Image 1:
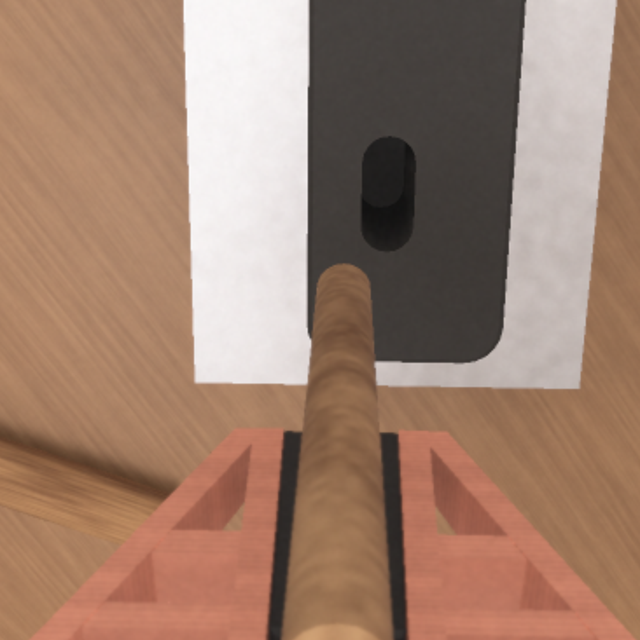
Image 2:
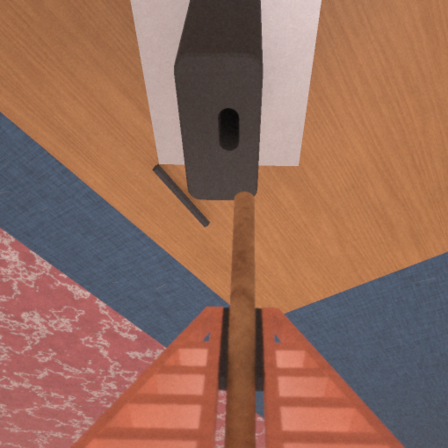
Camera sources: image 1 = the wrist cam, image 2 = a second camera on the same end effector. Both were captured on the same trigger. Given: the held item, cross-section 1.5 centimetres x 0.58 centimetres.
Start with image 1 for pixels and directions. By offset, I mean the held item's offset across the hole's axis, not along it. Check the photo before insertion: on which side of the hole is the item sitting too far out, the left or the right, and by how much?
The left, 6.4 mm
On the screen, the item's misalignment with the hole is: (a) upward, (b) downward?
(b) downward
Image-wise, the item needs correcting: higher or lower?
Higher
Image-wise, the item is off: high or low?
Low
